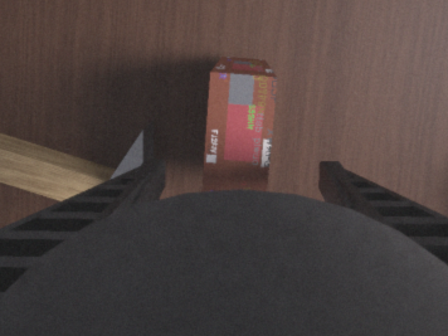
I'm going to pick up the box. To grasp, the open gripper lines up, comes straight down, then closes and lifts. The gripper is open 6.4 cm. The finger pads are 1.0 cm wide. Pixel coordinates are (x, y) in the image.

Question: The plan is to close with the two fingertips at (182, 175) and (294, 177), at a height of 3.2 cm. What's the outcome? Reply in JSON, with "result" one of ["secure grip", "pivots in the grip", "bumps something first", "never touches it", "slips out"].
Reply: {"result": "secure grip"}
